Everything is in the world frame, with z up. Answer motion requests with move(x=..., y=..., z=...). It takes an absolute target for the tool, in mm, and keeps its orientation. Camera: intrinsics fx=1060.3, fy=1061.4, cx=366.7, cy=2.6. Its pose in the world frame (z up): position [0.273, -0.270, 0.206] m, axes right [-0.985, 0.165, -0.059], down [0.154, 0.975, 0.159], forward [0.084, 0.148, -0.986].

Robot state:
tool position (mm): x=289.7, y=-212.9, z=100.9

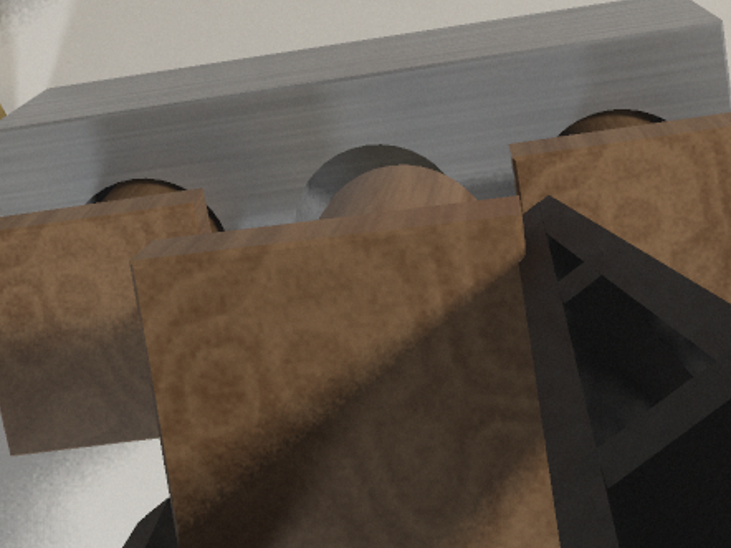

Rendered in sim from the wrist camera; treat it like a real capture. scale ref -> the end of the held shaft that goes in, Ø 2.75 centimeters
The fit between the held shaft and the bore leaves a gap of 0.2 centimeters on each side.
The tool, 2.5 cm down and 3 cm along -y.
move(x=289.7, y=-242.9, z=75.9)
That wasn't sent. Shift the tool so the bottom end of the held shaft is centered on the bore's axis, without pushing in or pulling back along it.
move(x=296.7, y=-204.1, z=100.9)
